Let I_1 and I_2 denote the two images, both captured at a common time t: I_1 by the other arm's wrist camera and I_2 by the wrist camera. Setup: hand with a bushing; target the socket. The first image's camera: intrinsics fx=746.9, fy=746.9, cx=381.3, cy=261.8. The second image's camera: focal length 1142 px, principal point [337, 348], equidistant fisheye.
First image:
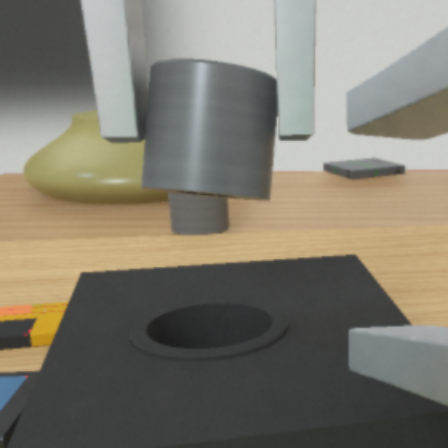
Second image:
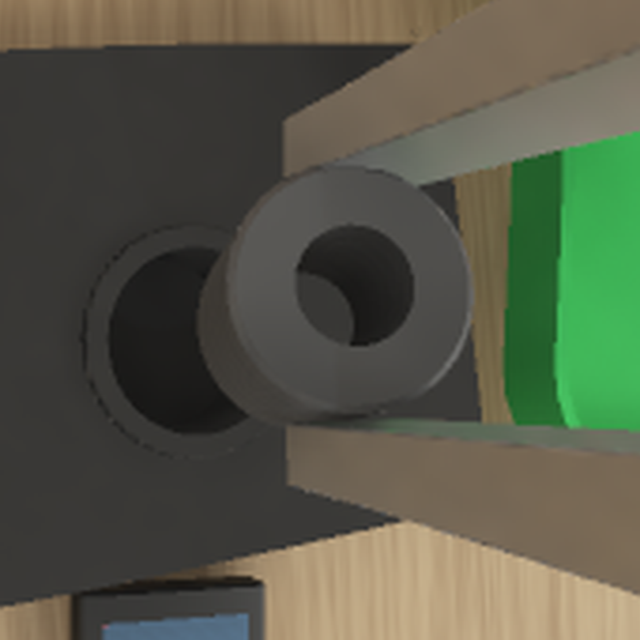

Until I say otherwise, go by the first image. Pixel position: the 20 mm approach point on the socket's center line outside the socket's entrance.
[204, 234]
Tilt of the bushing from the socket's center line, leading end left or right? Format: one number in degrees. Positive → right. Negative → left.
-8
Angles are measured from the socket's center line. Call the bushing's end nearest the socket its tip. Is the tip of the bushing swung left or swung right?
It's swung left.
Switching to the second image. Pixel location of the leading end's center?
[303, 323]
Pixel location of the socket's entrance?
[198, 340]
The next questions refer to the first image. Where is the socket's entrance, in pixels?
[210, 324]
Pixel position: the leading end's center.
[206, 194]
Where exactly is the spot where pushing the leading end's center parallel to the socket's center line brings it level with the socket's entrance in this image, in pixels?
[215, 327]
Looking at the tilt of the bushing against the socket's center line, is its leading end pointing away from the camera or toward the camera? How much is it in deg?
13° toward
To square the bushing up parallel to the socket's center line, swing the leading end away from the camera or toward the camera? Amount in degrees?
13° away
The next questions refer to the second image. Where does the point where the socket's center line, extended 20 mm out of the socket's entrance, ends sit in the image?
[256, 336]
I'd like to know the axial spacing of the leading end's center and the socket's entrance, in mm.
28.8
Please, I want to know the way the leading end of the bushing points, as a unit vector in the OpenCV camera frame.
[-0.24, 0.14, 0.96]
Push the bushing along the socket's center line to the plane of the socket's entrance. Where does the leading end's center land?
[213, 332]
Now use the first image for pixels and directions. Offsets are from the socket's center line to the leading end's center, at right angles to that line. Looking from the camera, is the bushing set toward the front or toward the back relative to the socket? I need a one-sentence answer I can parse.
It is set toward the front.
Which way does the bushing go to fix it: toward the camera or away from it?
Away from the camera, 2.4 mm.
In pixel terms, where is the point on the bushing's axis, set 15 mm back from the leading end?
[212, 119]
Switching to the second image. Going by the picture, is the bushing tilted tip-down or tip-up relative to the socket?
tip-down
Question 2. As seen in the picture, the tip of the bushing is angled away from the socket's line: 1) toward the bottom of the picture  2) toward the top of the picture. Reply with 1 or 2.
1
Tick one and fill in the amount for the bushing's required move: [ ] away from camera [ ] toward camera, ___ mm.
Toward camera, 2.4 mm
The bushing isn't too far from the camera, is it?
Yes, it is.
